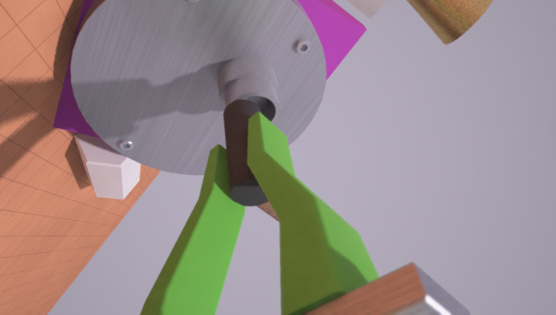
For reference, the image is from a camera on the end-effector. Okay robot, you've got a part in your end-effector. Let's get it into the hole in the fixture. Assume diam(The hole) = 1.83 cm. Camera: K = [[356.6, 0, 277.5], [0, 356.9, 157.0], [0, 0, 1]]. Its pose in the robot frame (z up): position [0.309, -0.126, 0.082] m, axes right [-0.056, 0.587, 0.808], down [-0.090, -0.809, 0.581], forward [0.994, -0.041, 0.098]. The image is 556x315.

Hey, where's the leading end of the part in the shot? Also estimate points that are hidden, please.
(242,114)

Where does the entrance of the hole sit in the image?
(253,113)

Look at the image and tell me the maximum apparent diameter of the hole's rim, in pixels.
44 px

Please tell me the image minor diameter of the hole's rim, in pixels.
33 px

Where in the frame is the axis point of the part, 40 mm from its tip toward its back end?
(253,192)

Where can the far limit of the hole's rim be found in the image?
(256,129)

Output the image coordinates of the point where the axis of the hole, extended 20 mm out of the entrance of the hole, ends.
(261,148)

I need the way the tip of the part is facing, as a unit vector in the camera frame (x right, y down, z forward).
[-0.16, -0.73, 0.66]

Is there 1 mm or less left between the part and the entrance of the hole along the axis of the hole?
yes

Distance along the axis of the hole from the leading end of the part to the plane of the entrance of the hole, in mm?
0.4 mm

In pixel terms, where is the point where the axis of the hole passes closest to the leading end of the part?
(254,114)

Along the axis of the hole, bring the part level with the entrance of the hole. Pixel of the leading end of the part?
(242,113)

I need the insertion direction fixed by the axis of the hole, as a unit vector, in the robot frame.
[0.72, 0.46, -0.52]

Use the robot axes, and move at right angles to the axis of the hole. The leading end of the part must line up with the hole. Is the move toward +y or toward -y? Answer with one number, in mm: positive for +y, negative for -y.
+2.9

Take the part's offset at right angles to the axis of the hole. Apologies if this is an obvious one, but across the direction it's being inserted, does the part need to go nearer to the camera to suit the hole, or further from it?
further

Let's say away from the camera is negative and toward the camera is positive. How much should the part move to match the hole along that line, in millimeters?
-1.1 mm

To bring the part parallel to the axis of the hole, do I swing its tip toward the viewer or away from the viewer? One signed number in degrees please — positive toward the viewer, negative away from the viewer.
+0.8

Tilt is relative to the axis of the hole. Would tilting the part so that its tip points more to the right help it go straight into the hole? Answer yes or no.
no

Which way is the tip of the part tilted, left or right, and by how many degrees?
Right, 1.9 degrees

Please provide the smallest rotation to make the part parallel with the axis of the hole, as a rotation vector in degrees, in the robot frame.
[-1, 2, 0]

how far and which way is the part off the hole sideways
4.7 mm left

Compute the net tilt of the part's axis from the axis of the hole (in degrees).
2.0°
